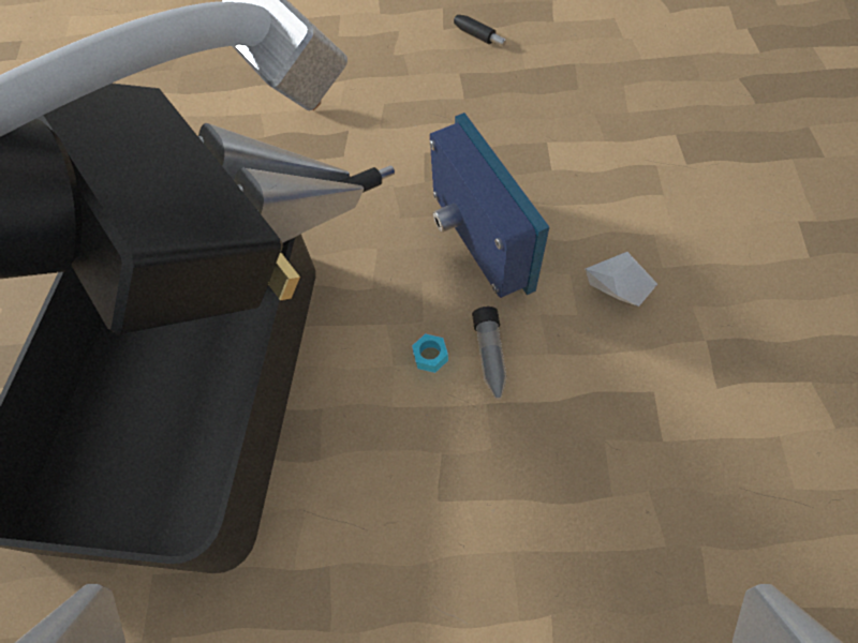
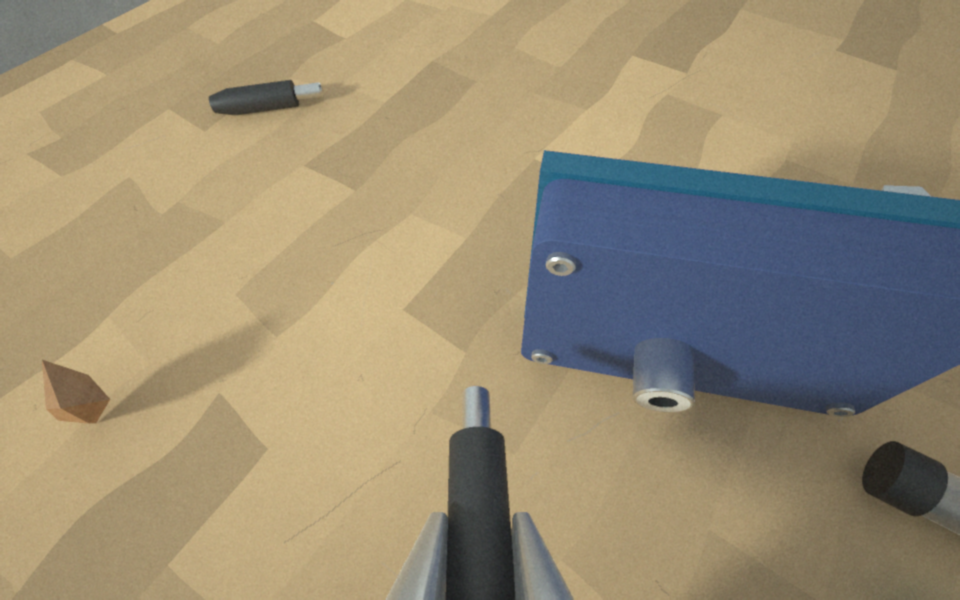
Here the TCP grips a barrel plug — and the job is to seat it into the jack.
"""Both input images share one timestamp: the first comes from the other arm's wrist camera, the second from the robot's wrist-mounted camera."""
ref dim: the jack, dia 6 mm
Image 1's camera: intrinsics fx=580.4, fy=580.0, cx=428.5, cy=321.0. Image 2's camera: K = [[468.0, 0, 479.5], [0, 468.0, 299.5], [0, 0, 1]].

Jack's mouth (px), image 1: [437, 222]
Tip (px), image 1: [392, 169]
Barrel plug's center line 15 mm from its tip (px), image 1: [370, 178]
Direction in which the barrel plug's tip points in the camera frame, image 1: [0.76, -0.45, 0.47]
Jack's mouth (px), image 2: [662, 402]
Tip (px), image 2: [475, 390]
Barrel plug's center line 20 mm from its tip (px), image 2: [478, 490]
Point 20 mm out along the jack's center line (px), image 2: [662, 502]
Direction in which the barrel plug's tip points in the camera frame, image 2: [-0.03, -0.69, 0.72]
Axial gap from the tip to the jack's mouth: 8.0 mm
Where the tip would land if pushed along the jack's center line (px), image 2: [483, 354]
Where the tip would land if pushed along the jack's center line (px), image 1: [406, 164]
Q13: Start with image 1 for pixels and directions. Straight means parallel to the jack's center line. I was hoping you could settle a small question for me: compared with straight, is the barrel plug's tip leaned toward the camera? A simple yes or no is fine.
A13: No
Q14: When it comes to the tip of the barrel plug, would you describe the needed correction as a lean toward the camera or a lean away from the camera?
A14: Toward
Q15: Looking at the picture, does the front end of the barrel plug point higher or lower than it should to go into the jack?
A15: higher
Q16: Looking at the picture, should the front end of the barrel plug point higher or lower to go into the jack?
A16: lower
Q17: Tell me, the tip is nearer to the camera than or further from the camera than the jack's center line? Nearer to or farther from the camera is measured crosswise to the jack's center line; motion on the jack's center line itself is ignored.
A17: Further
